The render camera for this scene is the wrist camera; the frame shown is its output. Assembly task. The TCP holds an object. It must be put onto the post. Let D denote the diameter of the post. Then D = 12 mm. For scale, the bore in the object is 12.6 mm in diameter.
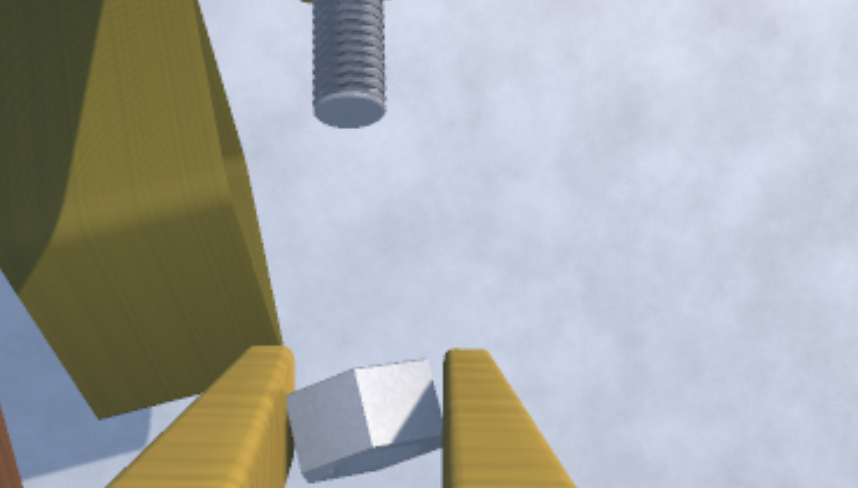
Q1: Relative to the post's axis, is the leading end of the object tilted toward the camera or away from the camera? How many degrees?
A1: Toward, 4°

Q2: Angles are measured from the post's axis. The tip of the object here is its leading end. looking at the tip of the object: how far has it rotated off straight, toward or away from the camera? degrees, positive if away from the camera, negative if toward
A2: -4°

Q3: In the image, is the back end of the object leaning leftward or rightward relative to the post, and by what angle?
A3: Rightward, 13°

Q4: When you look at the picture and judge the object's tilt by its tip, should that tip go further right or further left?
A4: The tip should go further right.

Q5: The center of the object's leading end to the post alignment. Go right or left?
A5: Left

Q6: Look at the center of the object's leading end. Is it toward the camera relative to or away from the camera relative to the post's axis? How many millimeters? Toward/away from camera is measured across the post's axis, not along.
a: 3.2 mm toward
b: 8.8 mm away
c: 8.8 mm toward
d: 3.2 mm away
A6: c

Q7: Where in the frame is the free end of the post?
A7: (349, 113)

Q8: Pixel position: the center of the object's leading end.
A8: (358, 384)

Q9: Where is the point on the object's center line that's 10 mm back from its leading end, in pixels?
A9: (375, 457)

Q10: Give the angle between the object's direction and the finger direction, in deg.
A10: 58°

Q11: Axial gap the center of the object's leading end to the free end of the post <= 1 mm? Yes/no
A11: No

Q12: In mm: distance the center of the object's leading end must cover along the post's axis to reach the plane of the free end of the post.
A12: 46.1 mm

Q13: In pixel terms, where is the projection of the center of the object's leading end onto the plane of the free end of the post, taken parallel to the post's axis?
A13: (353, 85)
